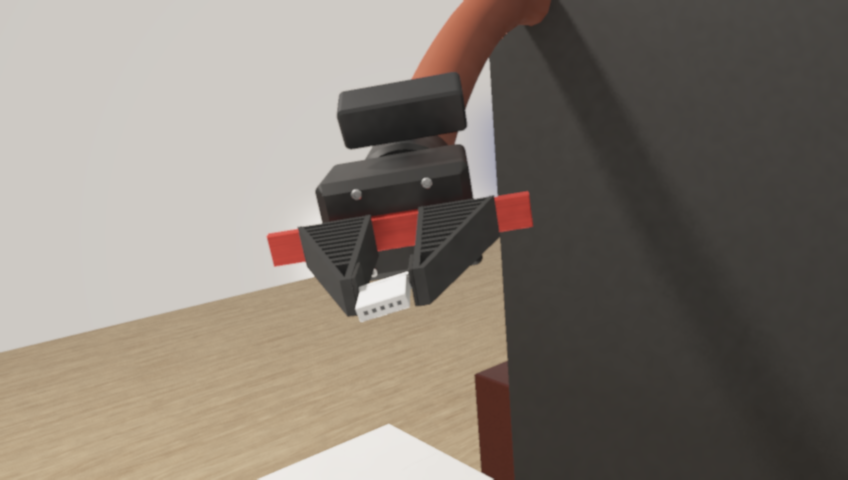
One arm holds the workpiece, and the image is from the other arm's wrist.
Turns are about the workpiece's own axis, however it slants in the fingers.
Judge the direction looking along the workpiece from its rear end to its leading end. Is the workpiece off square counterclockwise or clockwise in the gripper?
clockwise
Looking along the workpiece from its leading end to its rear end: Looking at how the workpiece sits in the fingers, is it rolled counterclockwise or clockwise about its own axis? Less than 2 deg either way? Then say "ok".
counterclockwise
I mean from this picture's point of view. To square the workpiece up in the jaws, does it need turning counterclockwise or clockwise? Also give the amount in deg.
clockwise, 8 deg
